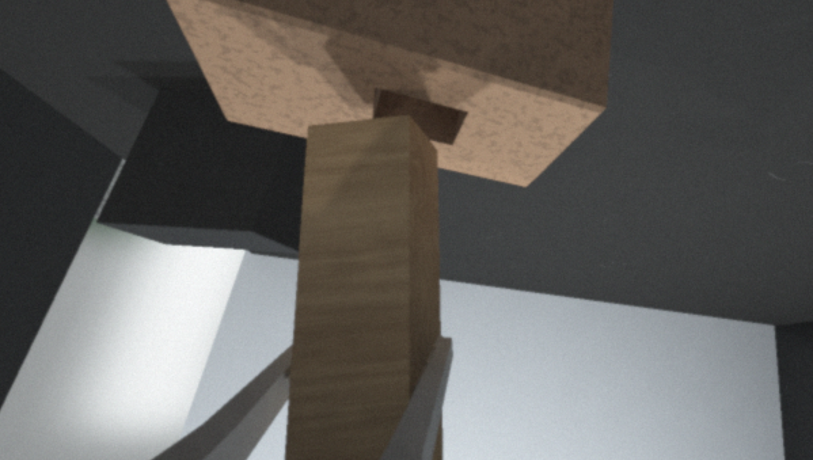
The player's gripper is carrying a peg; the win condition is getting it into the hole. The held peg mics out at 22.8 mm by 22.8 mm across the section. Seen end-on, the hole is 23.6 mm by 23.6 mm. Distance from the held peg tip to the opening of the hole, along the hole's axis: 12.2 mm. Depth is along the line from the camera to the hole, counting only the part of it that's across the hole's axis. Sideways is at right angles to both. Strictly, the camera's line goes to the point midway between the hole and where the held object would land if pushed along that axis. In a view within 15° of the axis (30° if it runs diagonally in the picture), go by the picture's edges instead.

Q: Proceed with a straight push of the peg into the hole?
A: Not yet. Swing the peg's back end 11.8° left, pivoting on its tip. Turn it 24.1° clockwise, as seen from its back end. Shift the peg 8.2 mm right and 8.9 mm away from the camera. Then push it straight in.
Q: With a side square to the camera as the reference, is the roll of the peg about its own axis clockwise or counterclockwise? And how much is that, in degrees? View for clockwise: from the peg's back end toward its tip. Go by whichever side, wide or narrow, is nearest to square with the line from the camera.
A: counterclockwise, 21.9°
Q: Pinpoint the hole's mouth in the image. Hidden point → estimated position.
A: [417, 119]
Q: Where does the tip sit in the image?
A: [378, 138]
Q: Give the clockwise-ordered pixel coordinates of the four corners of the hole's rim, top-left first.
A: [374, 87], [468, 111], [452, 145], [371, 126]
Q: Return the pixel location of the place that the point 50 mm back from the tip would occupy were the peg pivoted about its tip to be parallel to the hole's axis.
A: [320, 355]
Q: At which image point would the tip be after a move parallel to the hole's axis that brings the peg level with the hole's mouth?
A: [389, 96]
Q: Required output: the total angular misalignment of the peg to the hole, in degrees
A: 11.8°
